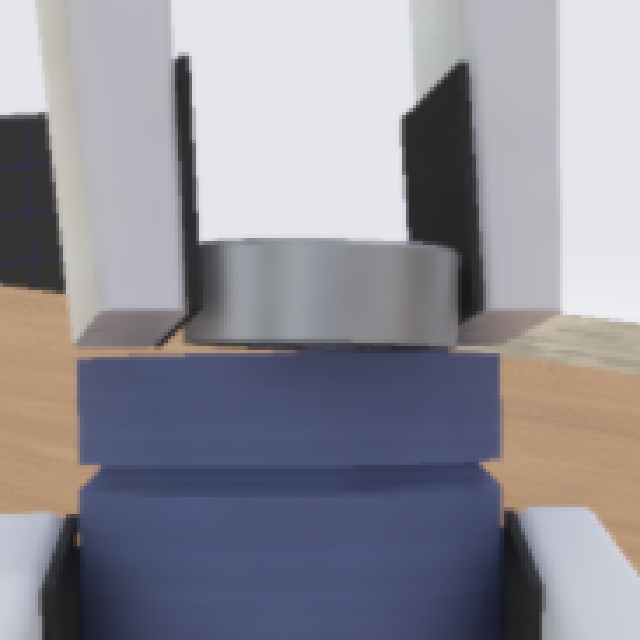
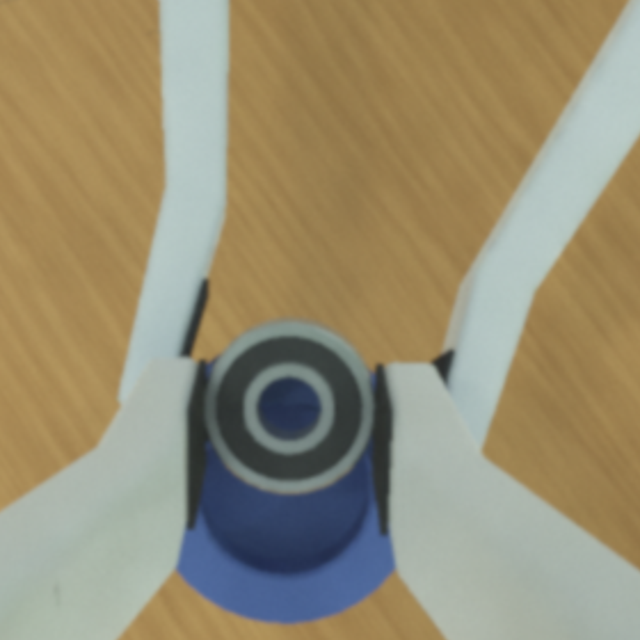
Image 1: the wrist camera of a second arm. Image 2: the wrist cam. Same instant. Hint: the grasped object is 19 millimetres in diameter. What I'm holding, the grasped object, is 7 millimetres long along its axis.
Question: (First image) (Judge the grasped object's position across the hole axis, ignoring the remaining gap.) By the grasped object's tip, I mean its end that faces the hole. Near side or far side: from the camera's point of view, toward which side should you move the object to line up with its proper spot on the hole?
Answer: Far side
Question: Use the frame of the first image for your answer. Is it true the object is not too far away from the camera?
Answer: Yes
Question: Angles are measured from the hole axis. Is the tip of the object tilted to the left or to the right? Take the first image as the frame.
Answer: The tip is tilted to the left.
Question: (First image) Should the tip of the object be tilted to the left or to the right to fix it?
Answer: The tip should be tilted to the right.
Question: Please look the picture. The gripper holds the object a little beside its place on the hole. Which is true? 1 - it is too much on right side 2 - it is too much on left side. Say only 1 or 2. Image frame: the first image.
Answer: 1
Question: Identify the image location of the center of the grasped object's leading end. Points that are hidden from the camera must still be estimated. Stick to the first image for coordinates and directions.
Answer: [320, 346]
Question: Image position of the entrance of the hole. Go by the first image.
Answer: [288, 357]
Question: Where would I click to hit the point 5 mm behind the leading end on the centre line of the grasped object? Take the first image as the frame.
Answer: [321, 274]
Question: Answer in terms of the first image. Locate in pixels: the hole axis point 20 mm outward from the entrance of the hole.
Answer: [285, 87]
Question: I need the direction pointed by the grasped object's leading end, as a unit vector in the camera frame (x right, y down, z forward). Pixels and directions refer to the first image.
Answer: [-0.02, 1.00, 0.02]
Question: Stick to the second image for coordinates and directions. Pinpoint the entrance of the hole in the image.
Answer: [283, 491]
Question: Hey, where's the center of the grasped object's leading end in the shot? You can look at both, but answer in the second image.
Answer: [291, 399]
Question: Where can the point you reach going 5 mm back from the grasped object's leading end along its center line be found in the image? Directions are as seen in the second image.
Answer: [289, 406]
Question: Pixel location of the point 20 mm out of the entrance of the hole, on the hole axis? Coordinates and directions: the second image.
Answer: [282, 535]
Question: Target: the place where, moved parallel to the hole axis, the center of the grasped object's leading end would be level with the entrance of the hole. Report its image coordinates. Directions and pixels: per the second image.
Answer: [291, 398]
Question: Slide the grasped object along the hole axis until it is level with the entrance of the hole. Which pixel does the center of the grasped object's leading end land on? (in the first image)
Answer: [320, 353]
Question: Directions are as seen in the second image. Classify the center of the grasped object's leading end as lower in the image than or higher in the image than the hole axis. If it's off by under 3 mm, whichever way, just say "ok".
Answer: Higher
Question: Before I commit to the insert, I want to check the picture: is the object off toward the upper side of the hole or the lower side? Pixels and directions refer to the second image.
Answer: It's off toward the upper side in the picture.
